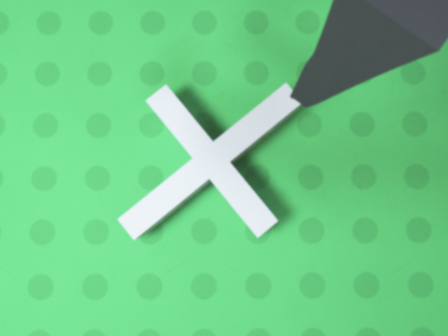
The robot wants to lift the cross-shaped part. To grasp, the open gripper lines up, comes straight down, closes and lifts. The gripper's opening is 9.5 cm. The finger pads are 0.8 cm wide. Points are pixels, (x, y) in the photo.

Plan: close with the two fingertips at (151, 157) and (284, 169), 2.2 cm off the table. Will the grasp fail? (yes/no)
no
